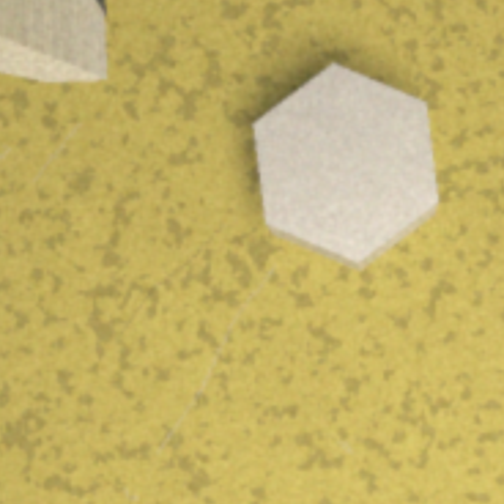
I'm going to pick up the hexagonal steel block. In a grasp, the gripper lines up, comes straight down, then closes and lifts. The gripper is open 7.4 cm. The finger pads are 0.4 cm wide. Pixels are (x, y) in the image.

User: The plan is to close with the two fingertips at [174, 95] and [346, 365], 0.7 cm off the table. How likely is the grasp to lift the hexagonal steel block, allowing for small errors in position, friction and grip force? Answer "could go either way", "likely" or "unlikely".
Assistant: unlikely
